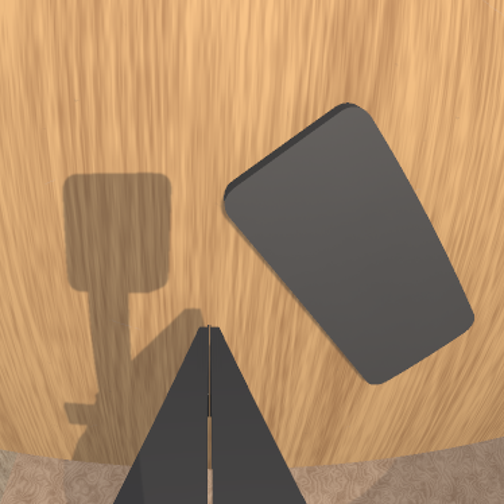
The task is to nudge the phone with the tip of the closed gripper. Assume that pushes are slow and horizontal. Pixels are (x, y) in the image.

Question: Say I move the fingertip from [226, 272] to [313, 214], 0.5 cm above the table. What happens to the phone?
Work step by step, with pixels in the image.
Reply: In the image, it goes mostly right.
The center of mass is at [370, 268].
The push's line passes above the center of mass.
Pushing right, above the center of mass, turns it clockwise.
Answer: It slides, and turns clockwise by about 20° (seen from above).
